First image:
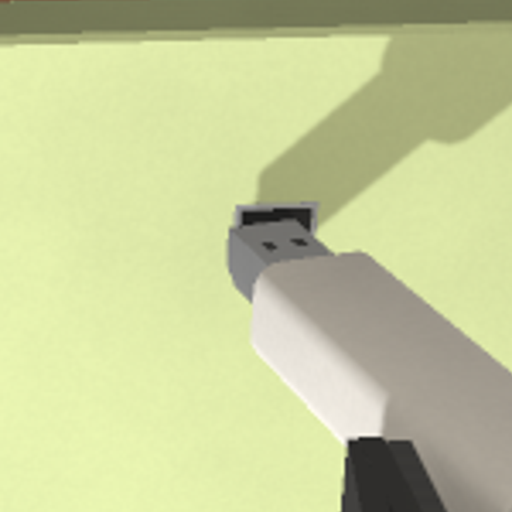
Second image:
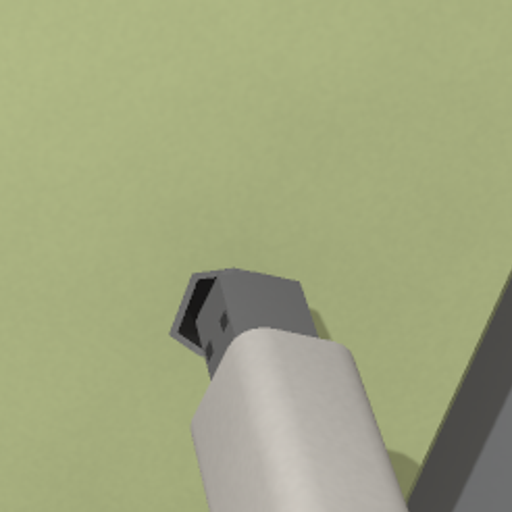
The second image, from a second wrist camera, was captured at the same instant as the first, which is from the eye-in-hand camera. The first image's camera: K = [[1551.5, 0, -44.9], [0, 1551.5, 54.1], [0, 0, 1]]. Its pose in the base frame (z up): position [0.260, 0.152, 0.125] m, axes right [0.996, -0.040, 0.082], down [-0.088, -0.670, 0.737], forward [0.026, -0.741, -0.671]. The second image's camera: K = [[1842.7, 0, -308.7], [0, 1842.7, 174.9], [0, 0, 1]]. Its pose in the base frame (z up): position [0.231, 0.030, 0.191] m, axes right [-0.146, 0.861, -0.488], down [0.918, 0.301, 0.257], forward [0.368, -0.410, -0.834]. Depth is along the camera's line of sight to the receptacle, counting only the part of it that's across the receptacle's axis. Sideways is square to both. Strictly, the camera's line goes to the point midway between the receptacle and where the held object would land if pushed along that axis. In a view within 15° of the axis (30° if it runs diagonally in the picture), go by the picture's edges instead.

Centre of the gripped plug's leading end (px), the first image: (258, 252)
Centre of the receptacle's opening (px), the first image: (274, 239)
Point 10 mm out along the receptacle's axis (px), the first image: (301, 279)
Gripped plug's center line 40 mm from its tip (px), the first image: (465, 446)
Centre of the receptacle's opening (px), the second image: (225, 314)
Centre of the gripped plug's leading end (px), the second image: (244, 304)
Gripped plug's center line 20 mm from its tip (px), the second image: (288, 455)
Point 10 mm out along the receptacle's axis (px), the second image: (253, 367)
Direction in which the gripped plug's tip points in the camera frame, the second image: [0.06, -0.57, 0.82]
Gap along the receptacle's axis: 3.1 mm
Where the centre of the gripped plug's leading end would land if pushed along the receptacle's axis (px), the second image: (235, 289)
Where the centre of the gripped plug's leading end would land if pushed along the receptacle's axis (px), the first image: (250, 240)

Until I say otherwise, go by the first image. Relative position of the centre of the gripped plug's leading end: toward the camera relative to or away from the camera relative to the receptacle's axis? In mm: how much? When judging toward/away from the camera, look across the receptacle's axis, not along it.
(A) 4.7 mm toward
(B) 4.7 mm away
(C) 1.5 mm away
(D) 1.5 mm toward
D

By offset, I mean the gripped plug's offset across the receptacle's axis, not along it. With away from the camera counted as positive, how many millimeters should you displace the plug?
1.5 mm

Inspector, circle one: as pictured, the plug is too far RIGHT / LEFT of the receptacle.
Left

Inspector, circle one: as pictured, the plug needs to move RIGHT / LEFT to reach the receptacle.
Right

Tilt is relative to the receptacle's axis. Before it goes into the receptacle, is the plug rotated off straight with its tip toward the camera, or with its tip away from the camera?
It's rotated with its tip toward the camera.

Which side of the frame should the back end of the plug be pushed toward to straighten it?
Left

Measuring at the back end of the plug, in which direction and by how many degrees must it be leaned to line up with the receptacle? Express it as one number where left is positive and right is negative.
+8.7°

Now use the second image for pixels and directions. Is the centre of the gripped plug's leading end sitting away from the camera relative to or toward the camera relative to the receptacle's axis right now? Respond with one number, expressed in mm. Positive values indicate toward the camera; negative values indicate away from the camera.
2.0
